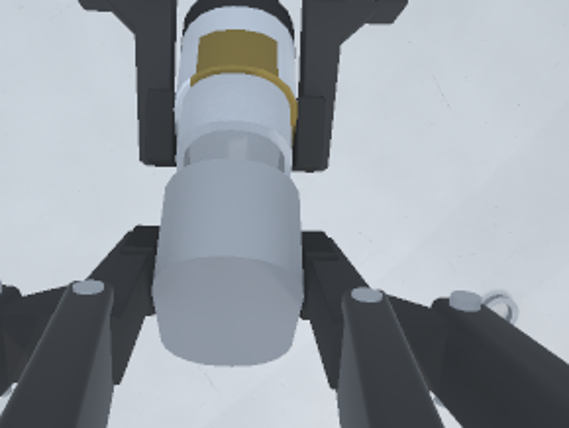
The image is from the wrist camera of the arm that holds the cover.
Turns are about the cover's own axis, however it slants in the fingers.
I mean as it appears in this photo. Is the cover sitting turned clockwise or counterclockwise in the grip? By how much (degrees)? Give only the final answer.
0 degrees

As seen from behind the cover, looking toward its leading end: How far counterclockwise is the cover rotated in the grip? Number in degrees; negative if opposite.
0
